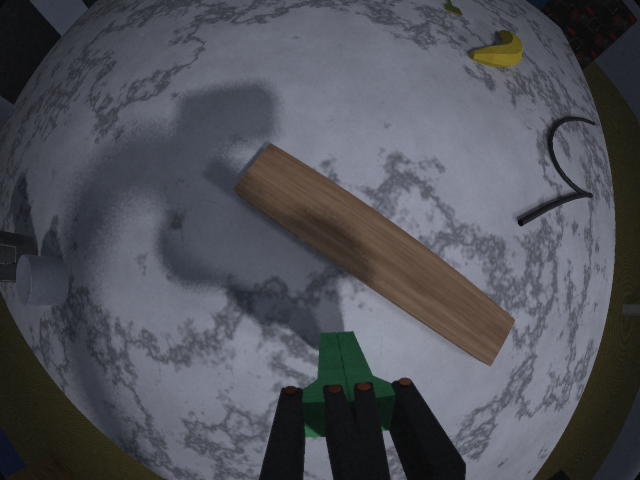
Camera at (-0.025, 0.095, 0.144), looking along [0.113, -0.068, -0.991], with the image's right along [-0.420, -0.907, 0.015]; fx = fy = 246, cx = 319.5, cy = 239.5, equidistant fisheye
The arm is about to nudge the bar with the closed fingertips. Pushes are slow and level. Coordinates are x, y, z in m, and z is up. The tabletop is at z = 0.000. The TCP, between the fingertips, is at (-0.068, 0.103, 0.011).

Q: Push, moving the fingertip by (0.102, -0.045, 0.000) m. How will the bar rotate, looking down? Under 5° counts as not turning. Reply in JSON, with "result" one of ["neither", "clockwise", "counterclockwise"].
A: {"result": "clockwise"}

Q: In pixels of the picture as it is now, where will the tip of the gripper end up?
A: (331, 154)

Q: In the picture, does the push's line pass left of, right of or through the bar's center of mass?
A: Left of it

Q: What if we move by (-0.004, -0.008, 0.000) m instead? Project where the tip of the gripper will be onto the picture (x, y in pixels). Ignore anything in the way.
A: (352, 347)

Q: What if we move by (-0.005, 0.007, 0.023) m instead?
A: (332, 376)

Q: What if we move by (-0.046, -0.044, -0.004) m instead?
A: (428, 372)

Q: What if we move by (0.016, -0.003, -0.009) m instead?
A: (328, 317)
